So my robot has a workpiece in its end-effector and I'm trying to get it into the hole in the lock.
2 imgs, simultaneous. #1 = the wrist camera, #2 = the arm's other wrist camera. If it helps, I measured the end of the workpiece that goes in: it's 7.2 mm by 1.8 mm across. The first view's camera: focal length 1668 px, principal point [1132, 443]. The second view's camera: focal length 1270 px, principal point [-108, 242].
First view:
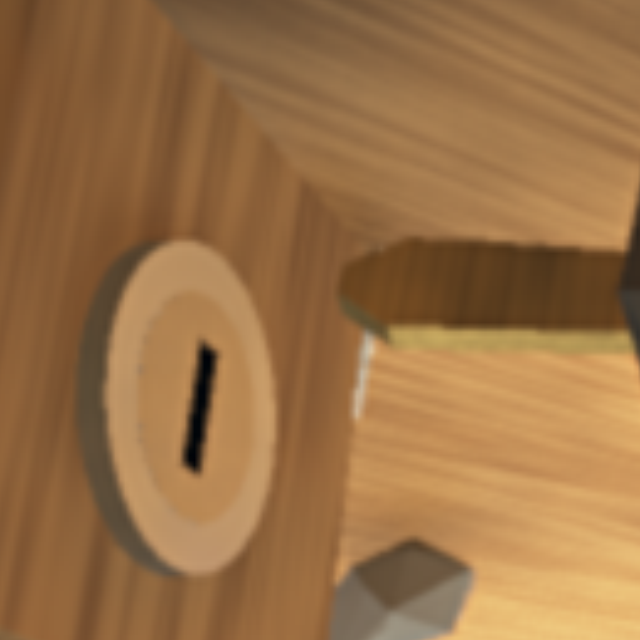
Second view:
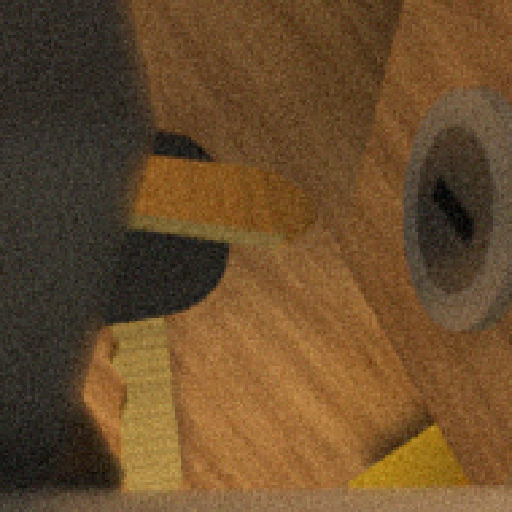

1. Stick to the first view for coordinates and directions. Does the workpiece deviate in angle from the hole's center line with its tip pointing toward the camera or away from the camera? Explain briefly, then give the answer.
If it were straight, the workpiece would be seen about 68° from end-on
It's seen about 76° from end-on
Its rear end leans 76 - 68 = 8° away from the camera, so its tip points toward the camera
Final answer: Toward
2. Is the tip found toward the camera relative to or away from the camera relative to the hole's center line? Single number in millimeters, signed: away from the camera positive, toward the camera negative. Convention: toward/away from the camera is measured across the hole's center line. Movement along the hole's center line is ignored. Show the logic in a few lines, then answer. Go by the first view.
The first view: tip at [343, 289], hole at [199, 407]
The second view: tip at [311, 214], hole at [453, 209]
Let g be the gap along the axis, d the offset away from the first view's camera, and s the offset downward in the first view
s ≈ -6.4 mm
In the first view it looks 7.3 mm out along the axis: 0.9 g + 0.44 d + 0.01 s = 7.3
In the second view it looks 0.5 mm across the axis (down is positive): -0.99 d + 0.12 s = 0.5
Solving: g = 8.8 mm, d = -1.3 mm
Final answer: -1.3
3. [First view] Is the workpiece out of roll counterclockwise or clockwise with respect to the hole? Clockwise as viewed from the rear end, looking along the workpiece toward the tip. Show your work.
Across its tip, its midline runs from [339, 303] to [346, 275]
Matched to the hole, that would run from [341, 306] to [345, 272]
So it's rolled about 19° clockwise
Final answer: Clockwise
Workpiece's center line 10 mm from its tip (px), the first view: [531, 295]
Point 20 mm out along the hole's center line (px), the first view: [558, 396]
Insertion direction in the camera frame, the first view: [-1.00, 0.03, -0.06]
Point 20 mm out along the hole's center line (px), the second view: [197, 206]
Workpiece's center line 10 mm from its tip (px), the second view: [195, 196]
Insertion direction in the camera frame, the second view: [1.00, 0.01, 0.02]
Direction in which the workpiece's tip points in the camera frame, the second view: [0.98, 0.14, 0.10]
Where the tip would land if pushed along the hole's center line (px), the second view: [416, 215]
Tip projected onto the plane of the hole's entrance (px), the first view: [179, 293]
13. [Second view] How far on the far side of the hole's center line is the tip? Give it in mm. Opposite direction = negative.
6.5
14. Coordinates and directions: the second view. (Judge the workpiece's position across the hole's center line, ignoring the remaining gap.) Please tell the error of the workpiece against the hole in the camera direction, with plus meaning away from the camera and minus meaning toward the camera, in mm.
+6.5 mm
